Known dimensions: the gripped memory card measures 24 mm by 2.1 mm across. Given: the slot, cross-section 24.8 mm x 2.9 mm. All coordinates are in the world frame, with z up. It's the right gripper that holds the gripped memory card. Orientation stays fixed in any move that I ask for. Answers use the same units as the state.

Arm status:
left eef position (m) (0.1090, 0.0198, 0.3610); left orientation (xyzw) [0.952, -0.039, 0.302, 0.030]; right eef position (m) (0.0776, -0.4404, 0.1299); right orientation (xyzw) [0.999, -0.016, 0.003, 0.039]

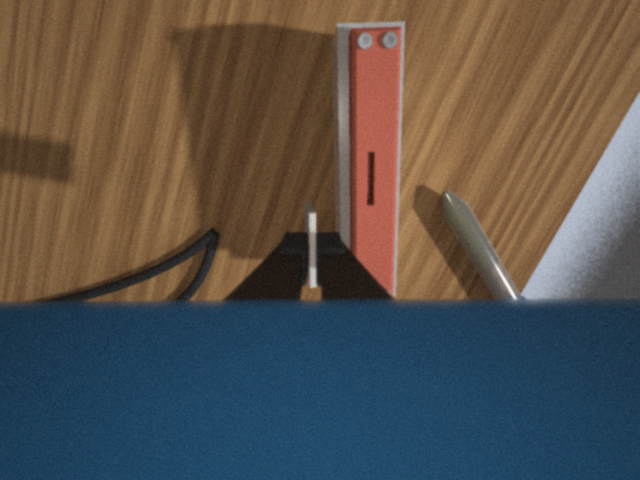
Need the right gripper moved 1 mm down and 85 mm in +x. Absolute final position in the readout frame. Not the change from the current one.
(0.1626, -0.4404, 0.1289)
